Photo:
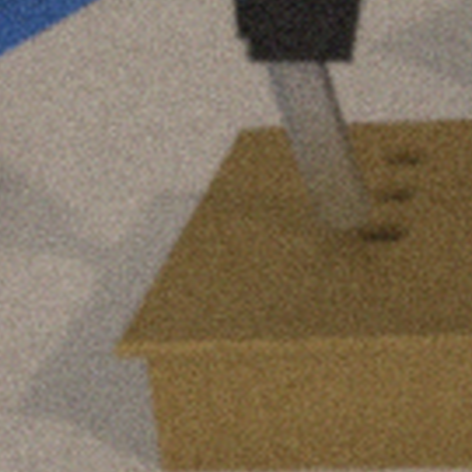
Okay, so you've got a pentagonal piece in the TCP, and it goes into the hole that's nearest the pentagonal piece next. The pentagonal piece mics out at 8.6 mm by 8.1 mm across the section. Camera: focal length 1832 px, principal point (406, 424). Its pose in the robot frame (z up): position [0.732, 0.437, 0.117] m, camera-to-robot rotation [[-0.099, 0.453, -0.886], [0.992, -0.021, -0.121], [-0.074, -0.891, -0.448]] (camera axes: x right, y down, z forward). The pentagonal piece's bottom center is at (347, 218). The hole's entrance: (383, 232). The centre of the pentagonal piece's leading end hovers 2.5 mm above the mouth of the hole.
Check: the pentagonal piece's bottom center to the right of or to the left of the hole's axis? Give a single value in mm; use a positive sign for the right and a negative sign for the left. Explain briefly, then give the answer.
Bottom at (347, 218), hole at (383, 232)
Gap along the axis ≈ 2.5 mm
Pushed straight in, it lands at (348, 234)
Its miss has a component of 35.2 px to the left
Scale that way ≈ 6.69 px/mm
Offset = 35.2 / 6.69 = 5.3 mm
Answer: -5.3
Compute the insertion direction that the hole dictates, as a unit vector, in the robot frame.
[0.00, 0.00, -1.00]
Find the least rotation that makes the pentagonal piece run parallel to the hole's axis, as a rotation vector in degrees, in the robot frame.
[-11, -8, 0]
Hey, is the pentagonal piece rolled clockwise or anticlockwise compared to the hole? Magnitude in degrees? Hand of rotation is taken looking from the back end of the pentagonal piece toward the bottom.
Unclear from this view: somewhere between 3 deg anticlockwise and 32 deg anticlockwise. I'd look again from closer, or from another side.
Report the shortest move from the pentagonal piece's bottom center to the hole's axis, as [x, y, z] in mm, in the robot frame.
[-0.5, 5.2, 0.0]
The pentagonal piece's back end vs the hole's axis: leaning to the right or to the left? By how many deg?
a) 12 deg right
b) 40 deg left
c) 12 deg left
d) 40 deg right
c
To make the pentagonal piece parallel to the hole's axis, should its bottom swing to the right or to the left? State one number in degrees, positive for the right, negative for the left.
-12
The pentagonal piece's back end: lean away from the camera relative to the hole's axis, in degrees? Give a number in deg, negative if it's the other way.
-6
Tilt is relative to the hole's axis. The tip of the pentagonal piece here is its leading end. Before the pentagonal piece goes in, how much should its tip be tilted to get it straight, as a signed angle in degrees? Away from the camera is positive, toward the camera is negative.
-6°
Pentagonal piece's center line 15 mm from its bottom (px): (317, 129)
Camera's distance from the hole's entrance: 27.5 cm
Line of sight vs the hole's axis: 69 deg
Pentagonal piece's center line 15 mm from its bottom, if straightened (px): (337, 121)
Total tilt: 13 deg
